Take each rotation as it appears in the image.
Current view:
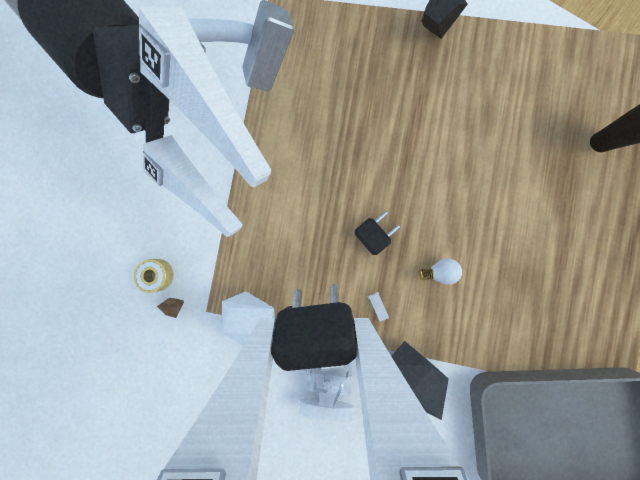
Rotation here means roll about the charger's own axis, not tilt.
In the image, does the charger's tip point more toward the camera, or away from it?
away

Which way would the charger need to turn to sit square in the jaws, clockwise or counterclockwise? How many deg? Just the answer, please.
clockwise, 12°
